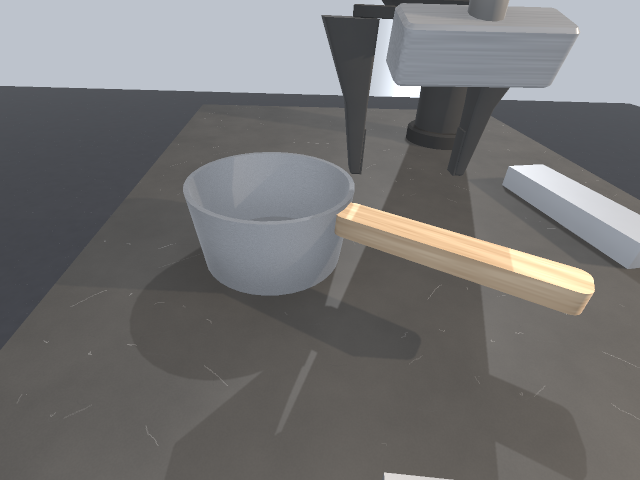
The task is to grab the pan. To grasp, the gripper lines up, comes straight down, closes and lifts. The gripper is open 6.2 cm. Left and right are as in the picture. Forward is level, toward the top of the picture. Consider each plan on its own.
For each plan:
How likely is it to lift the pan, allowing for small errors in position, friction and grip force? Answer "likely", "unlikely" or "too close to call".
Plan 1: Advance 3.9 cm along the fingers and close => unlikely
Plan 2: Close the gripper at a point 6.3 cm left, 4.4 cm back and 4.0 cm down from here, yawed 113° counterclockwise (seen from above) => likely
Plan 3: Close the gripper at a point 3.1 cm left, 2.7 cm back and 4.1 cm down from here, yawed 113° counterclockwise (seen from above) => unlikely
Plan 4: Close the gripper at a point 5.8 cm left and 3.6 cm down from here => likely
